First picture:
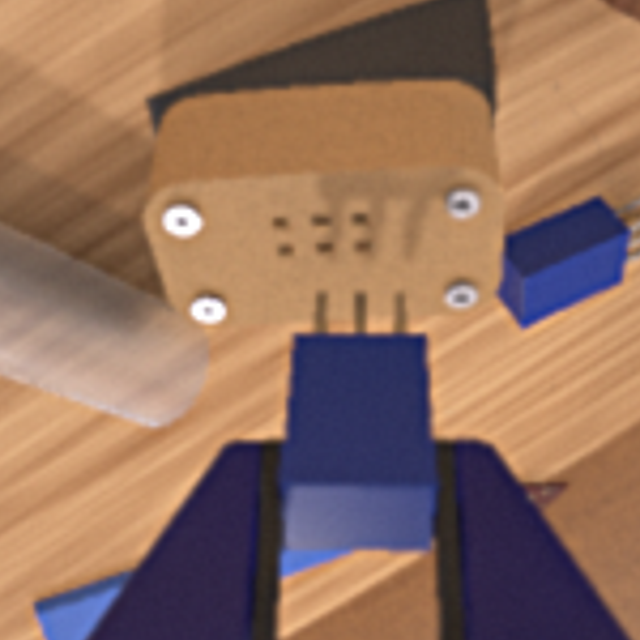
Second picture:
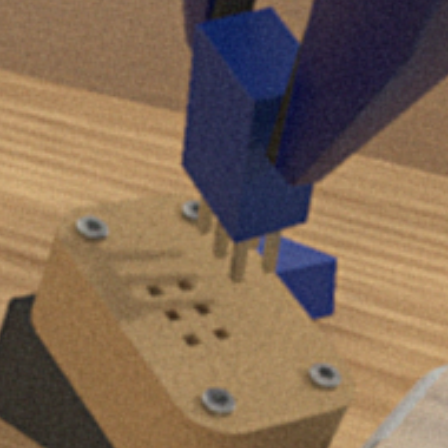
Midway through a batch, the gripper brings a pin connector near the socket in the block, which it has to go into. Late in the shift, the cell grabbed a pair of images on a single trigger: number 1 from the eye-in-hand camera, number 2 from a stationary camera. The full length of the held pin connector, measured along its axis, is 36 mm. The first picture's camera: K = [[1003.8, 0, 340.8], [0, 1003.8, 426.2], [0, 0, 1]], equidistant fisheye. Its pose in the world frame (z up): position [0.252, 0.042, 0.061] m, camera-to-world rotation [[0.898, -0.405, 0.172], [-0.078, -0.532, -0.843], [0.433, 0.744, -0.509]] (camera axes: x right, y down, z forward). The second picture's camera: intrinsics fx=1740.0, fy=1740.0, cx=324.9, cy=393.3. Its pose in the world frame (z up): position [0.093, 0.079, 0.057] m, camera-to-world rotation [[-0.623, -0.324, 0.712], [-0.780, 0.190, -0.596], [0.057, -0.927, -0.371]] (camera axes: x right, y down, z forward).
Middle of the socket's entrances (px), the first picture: x=322, y=236
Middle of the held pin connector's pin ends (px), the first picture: x=360, y=312
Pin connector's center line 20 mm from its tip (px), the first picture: x=359, y=417
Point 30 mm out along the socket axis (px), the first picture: x=318, y=433
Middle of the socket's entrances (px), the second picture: x=188, y=311
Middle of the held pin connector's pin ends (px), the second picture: x=235, y=249
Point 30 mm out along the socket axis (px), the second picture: x=252, y=142
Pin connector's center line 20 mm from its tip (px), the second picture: x=250, y=145
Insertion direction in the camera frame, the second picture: [-0.33, 0.69, 0.64]
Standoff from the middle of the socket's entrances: 6.0 mm
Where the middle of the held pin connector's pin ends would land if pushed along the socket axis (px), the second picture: x=223, y=280
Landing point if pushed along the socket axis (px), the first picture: x=360, y=278
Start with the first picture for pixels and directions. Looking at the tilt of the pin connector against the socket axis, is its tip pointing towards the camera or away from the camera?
Away
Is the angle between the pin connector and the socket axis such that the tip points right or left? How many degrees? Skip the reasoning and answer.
Right, 1 deg
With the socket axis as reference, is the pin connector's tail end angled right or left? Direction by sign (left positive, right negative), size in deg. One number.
+1
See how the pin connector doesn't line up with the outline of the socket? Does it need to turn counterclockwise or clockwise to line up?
counterclockwise
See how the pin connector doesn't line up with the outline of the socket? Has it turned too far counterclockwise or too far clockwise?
clockwise
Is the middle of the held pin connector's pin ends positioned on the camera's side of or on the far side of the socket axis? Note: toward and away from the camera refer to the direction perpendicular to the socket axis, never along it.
Far side
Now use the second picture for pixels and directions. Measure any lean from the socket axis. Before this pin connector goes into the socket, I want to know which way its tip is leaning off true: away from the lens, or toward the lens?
Away from the lens
